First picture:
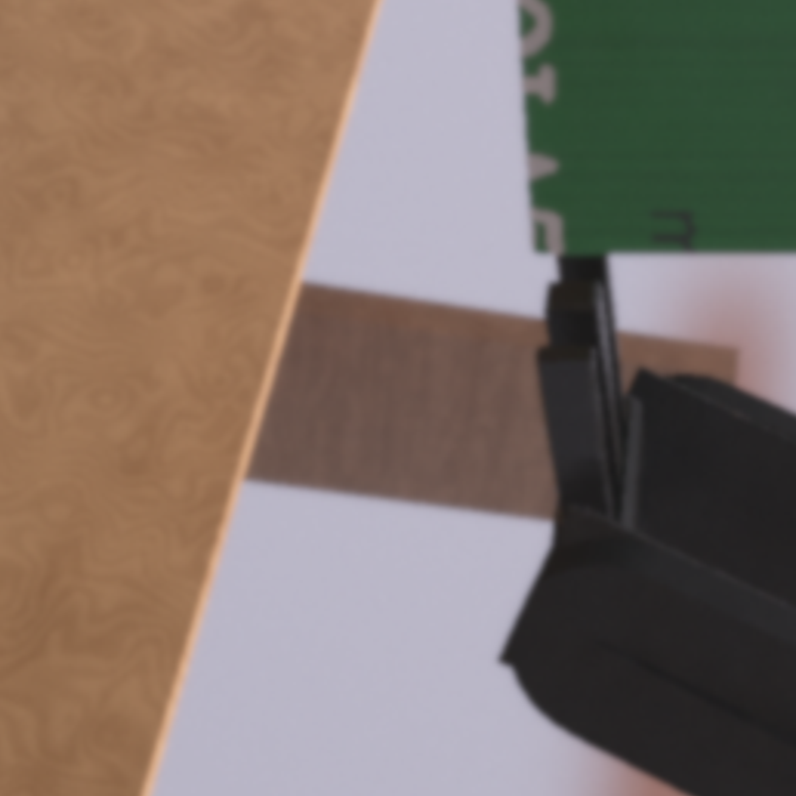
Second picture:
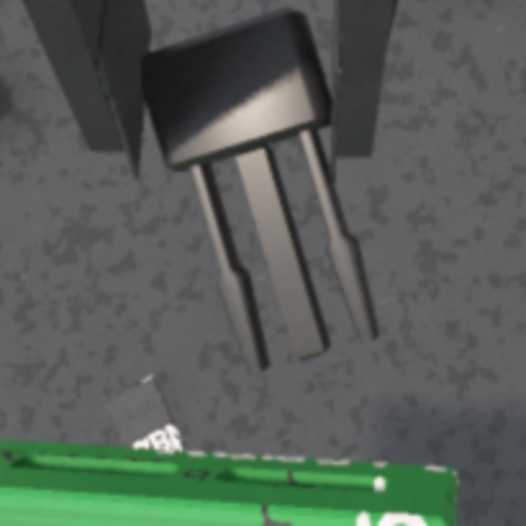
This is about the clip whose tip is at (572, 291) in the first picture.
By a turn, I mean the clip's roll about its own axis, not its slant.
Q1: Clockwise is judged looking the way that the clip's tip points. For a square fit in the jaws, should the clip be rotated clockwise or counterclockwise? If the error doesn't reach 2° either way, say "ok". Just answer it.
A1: Counterclockwise
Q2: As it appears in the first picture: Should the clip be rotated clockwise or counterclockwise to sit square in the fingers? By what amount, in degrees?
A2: 11° clockwise
